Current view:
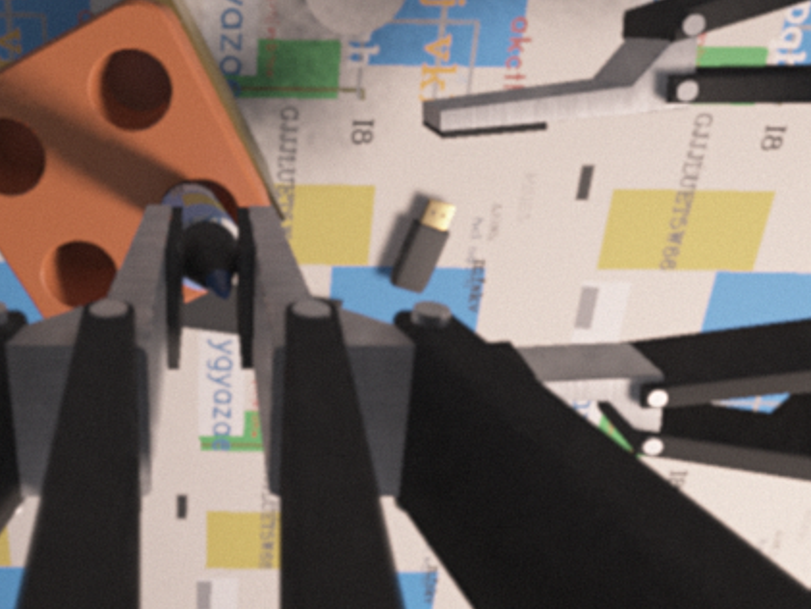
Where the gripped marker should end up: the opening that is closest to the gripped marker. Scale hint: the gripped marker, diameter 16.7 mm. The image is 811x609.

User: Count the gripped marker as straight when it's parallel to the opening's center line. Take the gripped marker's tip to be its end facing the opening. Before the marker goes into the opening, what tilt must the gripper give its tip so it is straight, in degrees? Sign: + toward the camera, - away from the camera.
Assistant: +8.1°
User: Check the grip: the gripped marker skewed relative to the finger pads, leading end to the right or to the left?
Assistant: Left
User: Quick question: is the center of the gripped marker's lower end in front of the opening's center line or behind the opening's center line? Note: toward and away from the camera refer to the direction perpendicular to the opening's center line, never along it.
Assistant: In front
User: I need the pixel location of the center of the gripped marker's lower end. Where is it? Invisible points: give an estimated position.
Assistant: (187, 208)
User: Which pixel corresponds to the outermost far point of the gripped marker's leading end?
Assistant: (186, 232)
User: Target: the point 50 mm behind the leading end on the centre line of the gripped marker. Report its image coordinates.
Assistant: (202, 243)
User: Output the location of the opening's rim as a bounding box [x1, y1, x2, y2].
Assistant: [161, 178, 238, 251]
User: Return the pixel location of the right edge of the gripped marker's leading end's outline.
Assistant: (211, 210)
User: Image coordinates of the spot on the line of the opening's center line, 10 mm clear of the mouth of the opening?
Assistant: (199, 226)
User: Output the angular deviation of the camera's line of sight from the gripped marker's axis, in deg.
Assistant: 10.0°
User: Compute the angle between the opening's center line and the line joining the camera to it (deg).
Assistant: 17.5°
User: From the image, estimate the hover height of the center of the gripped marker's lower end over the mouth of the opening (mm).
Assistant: 1 mm
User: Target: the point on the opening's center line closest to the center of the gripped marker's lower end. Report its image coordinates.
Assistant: (199, 217)
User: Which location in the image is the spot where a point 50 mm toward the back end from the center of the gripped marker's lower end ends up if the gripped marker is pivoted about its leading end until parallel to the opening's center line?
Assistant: (180, 272)
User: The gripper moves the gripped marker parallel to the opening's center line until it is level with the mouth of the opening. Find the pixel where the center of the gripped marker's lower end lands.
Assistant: (187, 207)
